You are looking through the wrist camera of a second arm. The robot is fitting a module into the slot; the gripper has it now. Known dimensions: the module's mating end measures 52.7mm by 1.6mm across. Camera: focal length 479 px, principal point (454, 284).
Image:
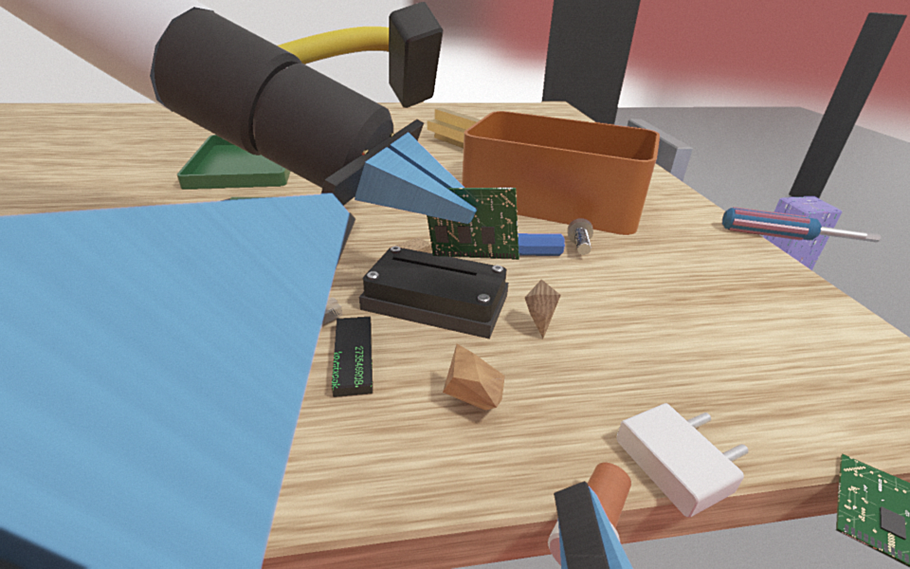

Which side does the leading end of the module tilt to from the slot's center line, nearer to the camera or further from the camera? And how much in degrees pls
3 deg nearer

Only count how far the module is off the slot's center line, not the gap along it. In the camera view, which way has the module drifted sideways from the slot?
To the right

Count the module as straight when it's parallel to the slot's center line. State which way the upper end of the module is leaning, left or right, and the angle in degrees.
Left, 8 degrees

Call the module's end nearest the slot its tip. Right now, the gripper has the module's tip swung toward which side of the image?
Right

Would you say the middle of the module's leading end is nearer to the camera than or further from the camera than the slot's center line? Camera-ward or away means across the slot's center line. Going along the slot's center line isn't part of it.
nearer

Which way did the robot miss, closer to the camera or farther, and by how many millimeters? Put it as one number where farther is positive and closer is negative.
-7.1 mm

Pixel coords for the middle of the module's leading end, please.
(474, 257)

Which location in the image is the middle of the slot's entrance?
(433, 265)

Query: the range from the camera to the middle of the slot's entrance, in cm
29.5 cm

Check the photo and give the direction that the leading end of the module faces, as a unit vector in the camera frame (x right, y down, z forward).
[0.11, 0.86, 0.50]

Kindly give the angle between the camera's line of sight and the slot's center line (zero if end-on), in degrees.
59

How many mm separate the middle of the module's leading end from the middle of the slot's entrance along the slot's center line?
11.1 mm

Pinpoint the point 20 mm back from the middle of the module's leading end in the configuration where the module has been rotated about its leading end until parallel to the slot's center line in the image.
(476, 226)

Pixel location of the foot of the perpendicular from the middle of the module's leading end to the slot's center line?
(433, 250)

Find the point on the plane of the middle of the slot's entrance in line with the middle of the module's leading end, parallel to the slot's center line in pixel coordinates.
(473, 273)
